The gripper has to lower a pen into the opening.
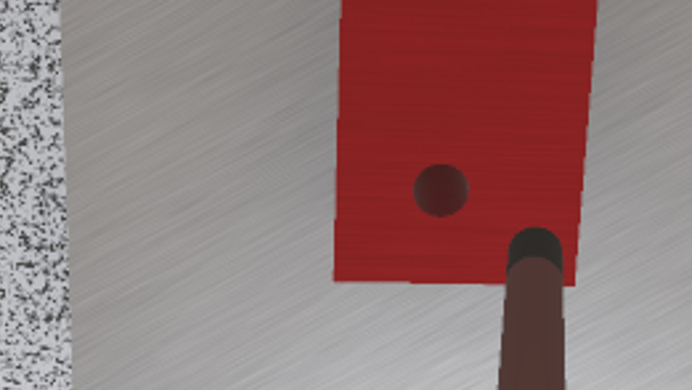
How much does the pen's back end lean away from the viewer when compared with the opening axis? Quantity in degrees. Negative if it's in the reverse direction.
-2
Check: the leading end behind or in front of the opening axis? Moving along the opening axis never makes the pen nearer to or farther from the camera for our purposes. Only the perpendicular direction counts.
Behind
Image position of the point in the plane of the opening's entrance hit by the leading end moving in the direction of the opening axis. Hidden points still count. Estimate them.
[524, 214]
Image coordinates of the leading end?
[535, 250]
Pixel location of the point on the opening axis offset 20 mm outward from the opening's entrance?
[448, 231]
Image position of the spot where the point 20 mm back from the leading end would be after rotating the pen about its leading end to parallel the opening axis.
[550, 299]
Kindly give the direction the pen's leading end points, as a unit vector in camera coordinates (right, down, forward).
[0.00, -0.31, 0.95]
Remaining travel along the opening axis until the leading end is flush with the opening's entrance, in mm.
17 mm
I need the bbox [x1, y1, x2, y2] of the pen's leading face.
[514, 230, 556, 269]
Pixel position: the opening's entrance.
[441, 190]
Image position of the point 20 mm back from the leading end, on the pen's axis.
[534, 298]
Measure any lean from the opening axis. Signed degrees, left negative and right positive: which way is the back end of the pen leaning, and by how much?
-7°
